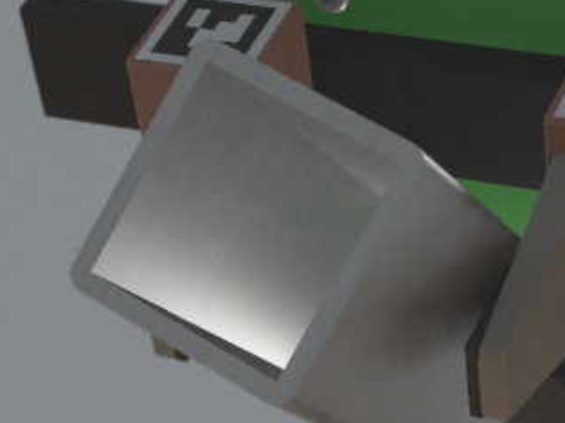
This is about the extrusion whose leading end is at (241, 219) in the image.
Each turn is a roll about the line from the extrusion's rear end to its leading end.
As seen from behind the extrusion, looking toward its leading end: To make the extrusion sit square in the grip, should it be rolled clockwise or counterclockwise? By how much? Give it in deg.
clockwise, 18°
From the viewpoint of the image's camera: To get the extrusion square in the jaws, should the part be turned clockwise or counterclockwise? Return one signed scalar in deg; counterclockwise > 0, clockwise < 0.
18
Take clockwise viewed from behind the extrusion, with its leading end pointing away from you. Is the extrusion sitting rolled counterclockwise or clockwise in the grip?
counterclockwise
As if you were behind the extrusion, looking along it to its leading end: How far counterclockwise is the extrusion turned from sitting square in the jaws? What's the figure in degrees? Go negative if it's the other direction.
18
